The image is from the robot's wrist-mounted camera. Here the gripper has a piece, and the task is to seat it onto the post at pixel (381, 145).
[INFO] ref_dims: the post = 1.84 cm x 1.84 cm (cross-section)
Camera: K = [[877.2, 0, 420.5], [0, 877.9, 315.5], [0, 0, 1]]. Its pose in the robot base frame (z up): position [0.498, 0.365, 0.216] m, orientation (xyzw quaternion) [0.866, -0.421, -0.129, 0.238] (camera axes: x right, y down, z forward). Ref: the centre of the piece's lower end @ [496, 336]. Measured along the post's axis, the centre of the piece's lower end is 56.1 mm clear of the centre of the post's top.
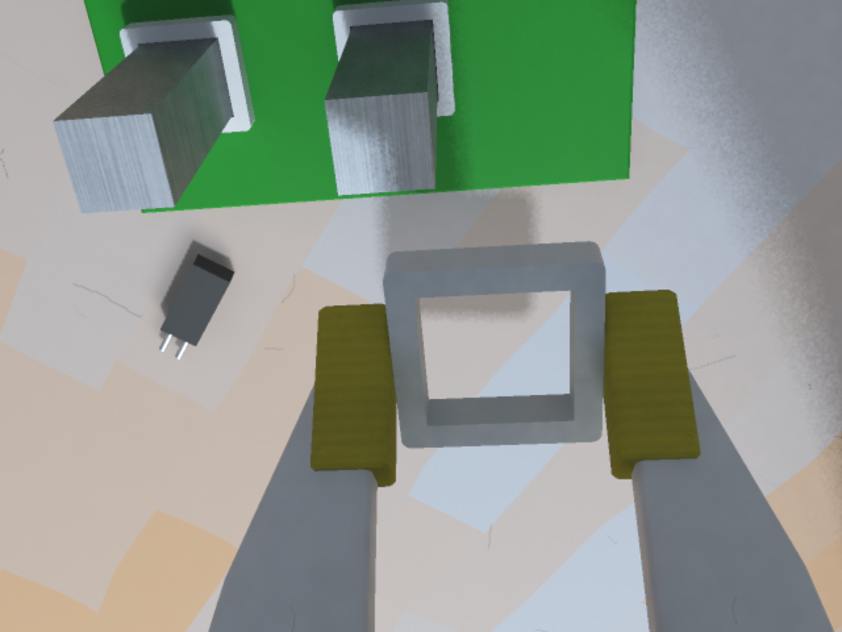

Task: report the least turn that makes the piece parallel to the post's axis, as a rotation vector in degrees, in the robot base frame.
[2, 0, 0]
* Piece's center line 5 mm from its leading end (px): [497, 356]
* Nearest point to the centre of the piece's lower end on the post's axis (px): [354, 300]
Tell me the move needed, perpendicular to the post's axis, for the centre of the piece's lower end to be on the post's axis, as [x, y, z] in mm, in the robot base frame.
[-7.2, 17.8, 0.0]
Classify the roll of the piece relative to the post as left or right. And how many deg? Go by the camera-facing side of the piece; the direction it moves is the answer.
0 degrees
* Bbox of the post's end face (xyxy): [324, 92, 435, 195]
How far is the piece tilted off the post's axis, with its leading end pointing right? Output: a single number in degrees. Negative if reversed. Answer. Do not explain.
2
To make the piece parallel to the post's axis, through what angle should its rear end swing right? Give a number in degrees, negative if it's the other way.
2
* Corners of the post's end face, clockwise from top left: [324, 100], [427, 92], [435, 188], [338, 195]
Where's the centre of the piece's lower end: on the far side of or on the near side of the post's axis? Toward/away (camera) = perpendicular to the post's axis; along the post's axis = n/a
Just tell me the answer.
Far side
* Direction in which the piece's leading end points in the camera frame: [0.05, -0.50, 0.87]
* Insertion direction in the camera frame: [0.02, -0.52, 0.85]
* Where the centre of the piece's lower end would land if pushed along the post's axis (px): [480, 173]
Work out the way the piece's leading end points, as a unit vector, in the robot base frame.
[0.00, -0.04, -1.00]
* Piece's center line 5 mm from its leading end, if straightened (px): [498, 357]
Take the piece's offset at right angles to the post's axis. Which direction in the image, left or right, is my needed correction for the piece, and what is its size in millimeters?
Left, 18.6 mm
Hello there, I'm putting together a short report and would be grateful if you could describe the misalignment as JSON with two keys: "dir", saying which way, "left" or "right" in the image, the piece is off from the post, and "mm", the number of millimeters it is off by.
{"dir": "right", "mm": 18.6}
